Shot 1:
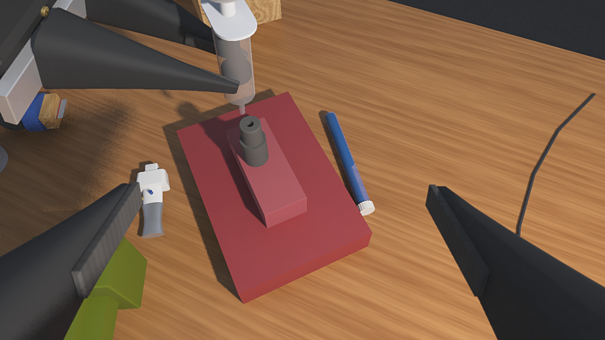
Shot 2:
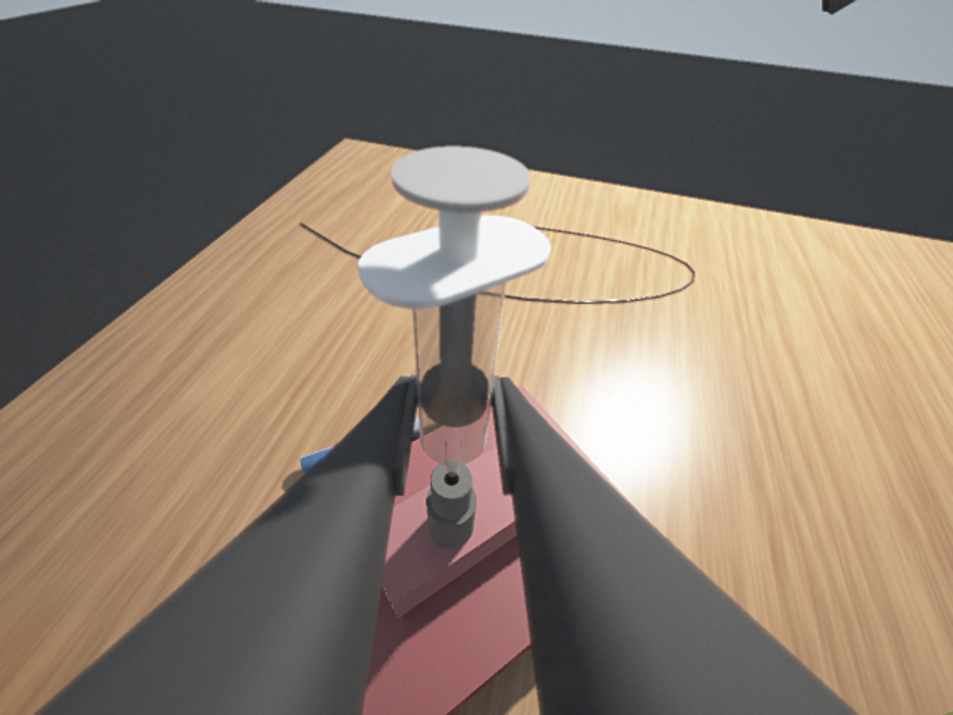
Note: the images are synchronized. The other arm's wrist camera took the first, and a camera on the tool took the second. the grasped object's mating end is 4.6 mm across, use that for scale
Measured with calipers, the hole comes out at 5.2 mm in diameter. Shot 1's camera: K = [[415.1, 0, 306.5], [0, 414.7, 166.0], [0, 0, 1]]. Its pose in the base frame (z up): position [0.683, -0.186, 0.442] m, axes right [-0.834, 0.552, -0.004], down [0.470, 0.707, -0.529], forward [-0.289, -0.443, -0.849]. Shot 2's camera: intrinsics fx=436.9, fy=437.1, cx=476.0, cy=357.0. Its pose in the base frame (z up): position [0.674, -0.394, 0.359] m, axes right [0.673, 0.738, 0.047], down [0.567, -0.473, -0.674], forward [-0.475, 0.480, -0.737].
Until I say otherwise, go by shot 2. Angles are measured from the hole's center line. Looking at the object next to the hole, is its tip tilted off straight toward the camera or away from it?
Its tip is tilted off toward the camera.
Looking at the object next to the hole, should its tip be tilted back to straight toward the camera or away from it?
Its tip should be tilted back away from the camera.
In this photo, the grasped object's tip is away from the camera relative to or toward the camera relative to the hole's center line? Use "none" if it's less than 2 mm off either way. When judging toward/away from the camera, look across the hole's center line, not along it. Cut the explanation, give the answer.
toward
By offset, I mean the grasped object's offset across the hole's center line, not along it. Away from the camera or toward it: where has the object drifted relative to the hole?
Toward it
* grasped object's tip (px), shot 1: (242, 112)
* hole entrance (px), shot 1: (249, 123)
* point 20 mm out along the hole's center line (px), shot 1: (245, 104)
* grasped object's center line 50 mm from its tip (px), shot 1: (234, 53)
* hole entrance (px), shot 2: (451, 478)
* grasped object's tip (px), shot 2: (452, 471)
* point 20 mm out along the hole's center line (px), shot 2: (451, 447)
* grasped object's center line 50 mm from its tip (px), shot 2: (455, 356)
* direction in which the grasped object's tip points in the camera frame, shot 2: [-0.05, 0.71, 0.70]
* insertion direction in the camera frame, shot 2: [-0.05, 0.67, 0.74]
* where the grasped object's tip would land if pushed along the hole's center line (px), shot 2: (452, 488)
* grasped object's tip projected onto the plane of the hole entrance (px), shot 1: (244, 123)
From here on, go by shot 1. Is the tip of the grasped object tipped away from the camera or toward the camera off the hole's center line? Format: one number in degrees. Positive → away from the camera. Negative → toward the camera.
2
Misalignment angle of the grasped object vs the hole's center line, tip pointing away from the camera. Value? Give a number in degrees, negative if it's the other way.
2
